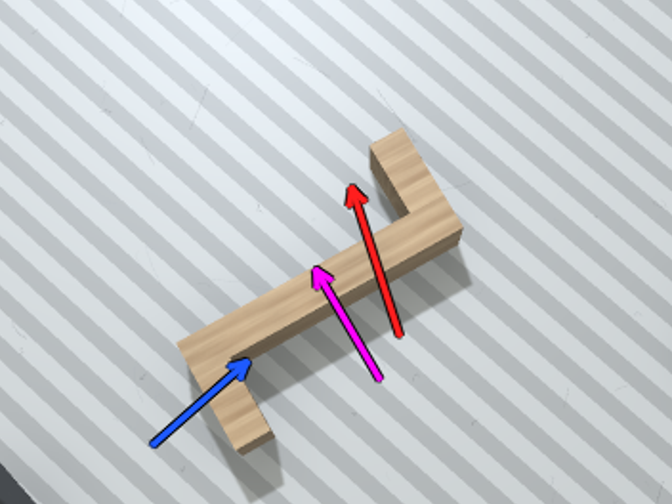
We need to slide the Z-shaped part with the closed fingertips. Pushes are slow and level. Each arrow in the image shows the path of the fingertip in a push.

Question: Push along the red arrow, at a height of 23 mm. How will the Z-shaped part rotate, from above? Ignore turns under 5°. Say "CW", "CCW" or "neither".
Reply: CCW
